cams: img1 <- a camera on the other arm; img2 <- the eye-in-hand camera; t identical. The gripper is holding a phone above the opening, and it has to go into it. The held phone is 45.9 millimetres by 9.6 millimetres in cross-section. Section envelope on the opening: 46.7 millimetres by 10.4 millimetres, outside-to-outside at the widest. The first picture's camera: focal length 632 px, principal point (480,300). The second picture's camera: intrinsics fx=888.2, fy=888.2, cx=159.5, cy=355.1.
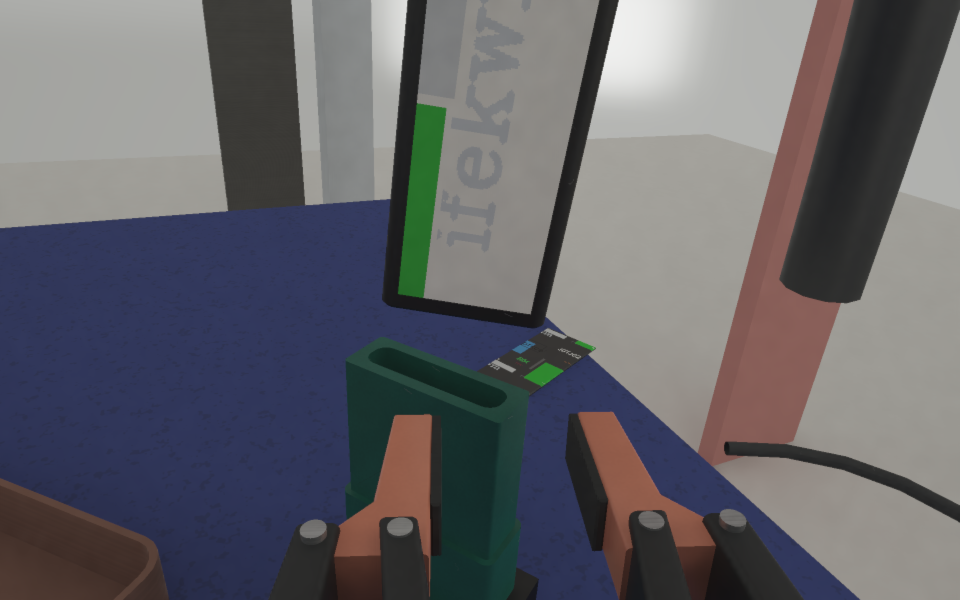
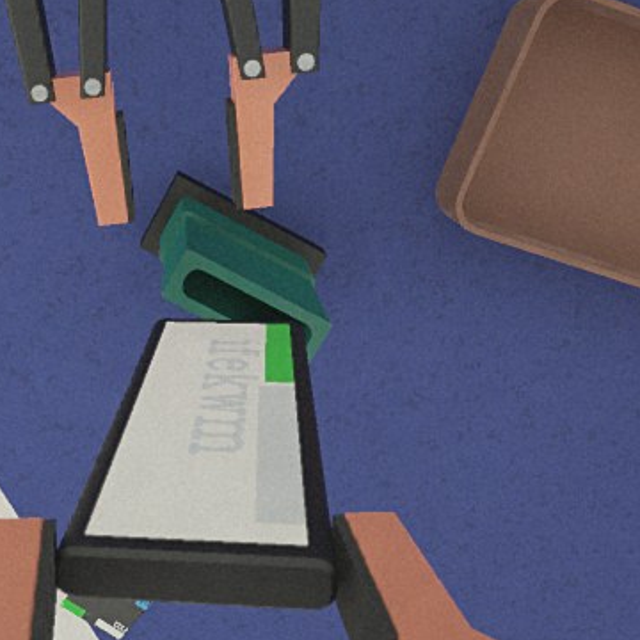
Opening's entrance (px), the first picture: (434,375)
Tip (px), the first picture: (463,311)
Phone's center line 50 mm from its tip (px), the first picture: (491,135)
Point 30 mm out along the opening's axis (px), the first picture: (437,283)
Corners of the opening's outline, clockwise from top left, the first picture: (362,358), (383,344), (512,393), (494,411)
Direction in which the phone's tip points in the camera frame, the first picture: [-0.15, 0.86, 0.48]
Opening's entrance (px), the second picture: (247,310)
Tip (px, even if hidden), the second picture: (228,333)
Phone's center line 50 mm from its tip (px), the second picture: (219,391)
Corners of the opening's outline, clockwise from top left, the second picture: (192,264), (316,329), (300,355), (177,291)
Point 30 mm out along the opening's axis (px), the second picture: (254,341)
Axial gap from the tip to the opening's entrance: 22 mm
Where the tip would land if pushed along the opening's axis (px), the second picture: (224,311)
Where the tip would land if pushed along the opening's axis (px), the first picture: (459,376)

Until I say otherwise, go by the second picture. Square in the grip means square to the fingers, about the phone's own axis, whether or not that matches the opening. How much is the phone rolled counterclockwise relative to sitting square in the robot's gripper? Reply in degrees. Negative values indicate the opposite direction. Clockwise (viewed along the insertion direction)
1

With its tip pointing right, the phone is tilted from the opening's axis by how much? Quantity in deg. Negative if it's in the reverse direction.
5

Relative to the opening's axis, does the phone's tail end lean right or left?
Left

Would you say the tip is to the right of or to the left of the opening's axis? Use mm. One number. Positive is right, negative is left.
-7

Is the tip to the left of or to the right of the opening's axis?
Left

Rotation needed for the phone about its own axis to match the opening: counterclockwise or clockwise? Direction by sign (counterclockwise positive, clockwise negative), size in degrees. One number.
-29

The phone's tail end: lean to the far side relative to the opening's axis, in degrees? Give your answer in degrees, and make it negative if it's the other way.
-4

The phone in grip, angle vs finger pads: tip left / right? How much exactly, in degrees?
Right, 10 degrees
